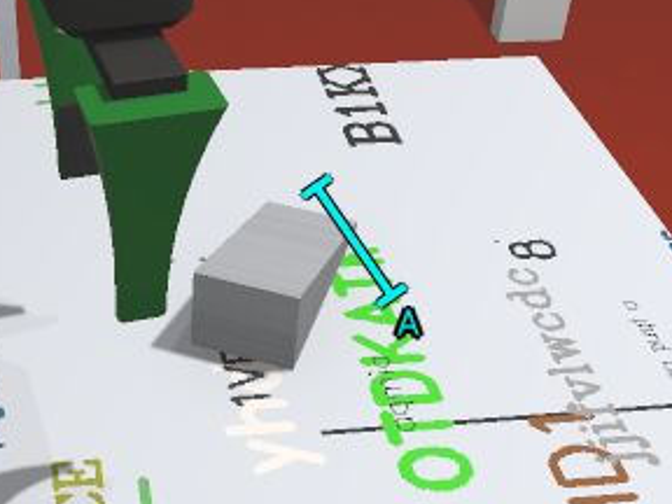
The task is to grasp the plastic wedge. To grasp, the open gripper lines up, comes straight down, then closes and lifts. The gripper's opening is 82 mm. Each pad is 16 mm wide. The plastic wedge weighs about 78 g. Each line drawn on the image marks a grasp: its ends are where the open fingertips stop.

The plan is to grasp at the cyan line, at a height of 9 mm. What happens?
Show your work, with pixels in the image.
Open fingertips: (316, 186) and (391, 295)
Way in: clear.
The fingers overlap it by 4 mm from their tips.
They meet a corner or a slope.
That's too steep for friction to hold.
Answer: It slips out of the fingers as they lift.
